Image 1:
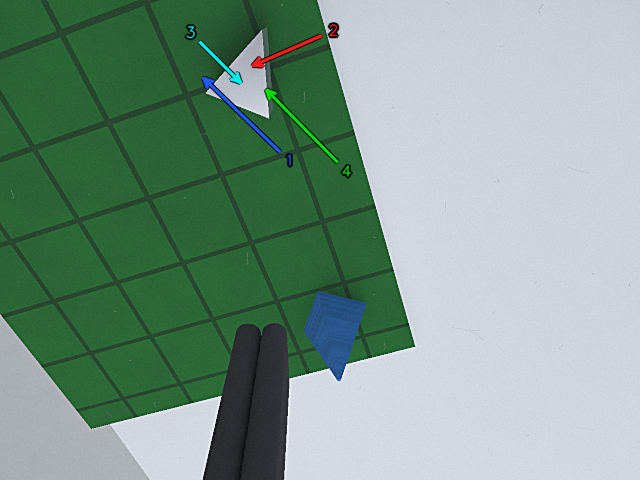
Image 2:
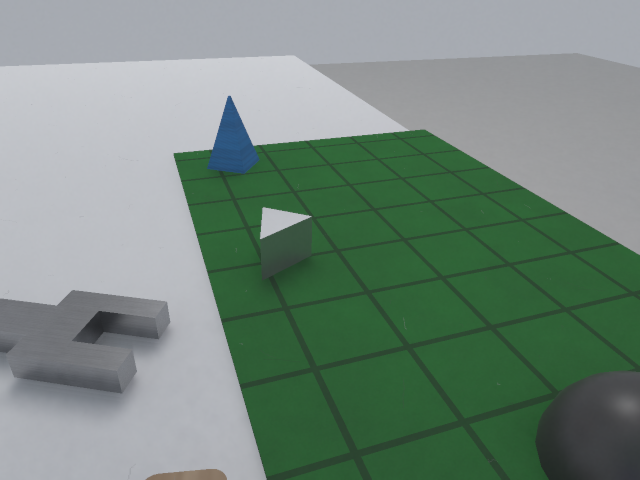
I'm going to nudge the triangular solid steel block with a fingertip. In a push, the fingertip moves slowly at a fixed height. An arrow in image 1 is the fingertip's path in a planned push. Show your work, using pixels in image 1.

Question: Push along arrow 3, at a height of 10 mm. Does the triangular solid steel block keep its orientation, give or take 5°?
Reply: Center of mass: [248, 77]
Path: [200, 42] to [240, 82]
Looking along the push, its line passes 5 mm right of the center of mass.
Pushing on the right turns it counterclockwise.
Answer: No.
